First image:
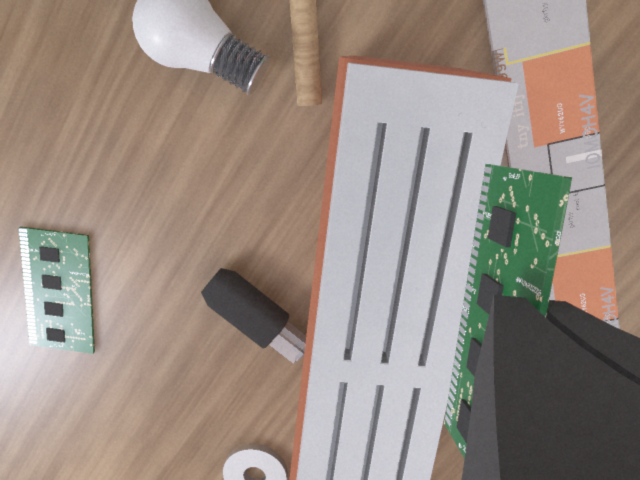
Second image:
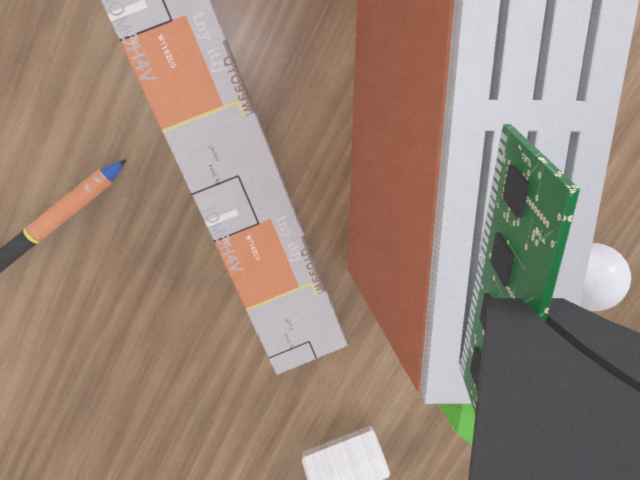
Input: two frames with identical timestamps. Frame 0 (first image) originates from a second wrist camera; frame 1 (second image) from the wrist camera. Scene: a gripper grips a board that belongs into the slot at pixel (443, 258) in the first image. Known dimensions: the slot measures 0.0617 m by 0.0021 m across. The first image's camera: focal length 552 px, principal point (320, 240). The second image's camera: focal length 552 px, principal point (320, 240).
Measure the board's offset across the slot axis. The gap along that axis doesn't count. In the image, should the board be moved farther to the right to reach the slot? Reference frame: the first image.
No
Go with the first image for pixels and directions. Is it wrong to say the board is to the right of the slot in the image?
No
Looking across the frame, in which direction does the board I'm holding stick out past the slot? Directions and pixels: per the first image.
To the right.
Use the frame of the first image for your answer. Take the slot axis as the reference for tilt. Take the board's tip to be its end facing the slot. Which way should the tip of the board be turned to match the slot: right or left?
Right
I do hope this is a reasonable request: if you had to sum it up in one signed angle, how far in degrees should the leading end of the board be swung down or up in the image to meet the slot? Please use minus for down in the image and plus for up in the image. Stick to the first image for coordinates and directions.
+8°
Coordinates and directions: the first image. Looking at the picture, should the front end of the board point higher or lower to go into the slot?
higher
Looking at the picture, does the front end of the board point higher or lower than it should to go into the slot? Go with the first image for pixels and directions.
lower
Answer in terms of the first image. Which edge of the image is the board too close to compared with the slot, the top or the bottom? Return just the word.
bottom
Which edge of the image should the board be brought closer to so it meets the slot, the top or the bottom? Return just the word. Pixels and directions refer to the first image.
top
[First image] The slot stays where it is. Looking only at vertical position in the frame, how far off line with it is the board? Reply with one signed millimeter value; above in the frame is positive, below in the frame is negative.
-5 mm
